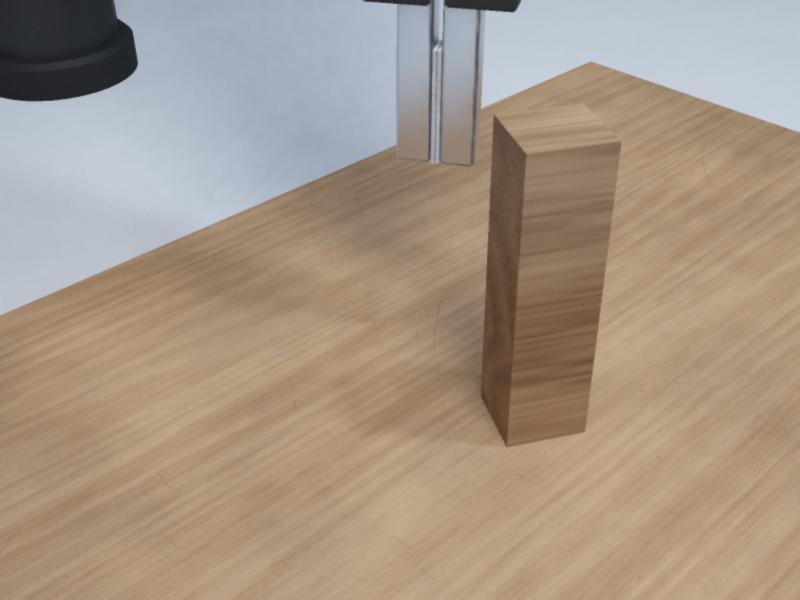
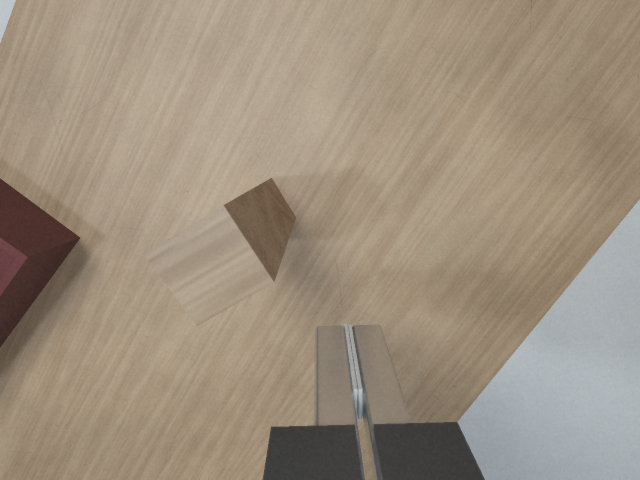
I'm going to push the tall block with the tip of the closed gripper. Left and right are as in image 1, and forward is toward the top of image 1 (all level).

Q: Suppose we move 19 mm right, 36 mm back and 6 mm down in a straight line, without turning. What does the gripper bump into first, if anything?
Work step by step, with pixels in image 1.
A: Path of the gripper's tip: [437, 158] to [500, 225]
Height above the table: 71 mm to 65 mm
After 34 mm, a finger hits the tall block at [528, 223].
Answer: The tall block
